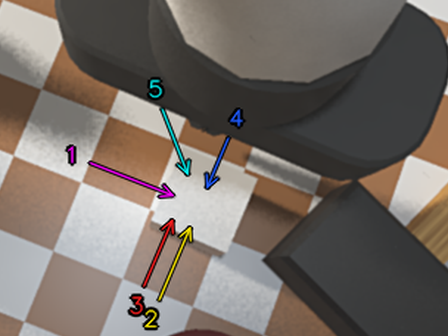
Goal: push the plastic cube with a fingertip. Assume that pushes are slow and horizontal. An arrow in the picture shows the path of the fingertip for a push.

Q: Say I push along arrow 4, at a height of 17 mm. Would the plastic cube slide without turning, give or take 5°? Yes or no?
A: Yes
